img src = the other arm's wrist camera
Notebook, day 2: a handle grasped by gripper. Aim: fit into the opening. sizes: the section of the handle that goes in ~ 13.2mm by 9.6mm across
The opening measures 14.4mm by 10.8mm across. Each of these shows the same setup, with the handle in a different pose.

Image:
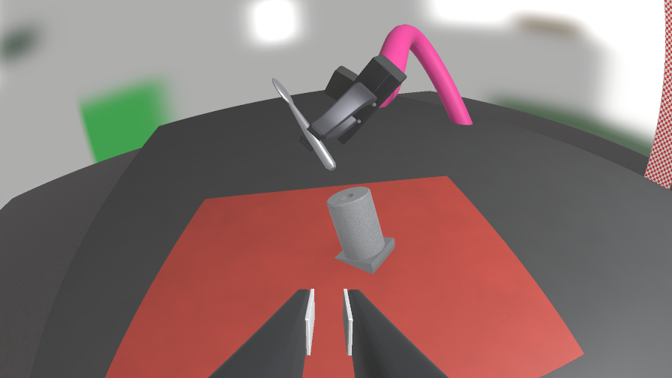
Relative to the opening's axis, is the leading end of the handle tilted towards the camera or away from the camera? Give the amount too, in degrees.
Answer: 29° towards
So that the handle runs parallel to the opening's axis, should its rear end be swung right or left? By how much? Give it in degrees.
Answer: 14° right
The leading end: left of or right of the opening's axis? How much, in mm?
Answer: 4.4 mm left

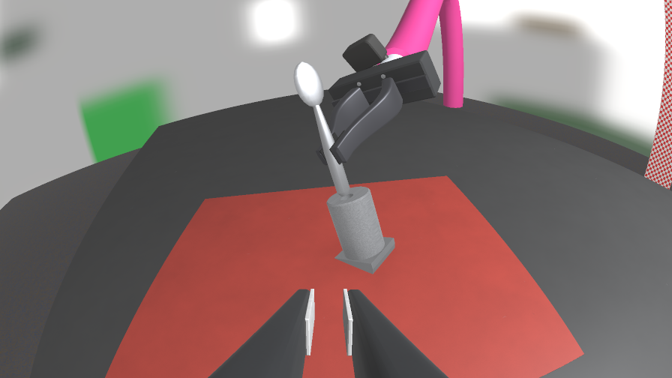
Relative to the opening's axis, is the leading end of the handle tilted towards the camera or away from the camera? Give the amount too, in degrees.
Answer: 0°
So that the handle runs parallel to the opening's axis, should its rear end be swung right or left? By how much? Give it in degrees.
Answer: 0°
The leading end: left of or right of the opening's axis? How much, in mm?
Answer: 1.1 mm left
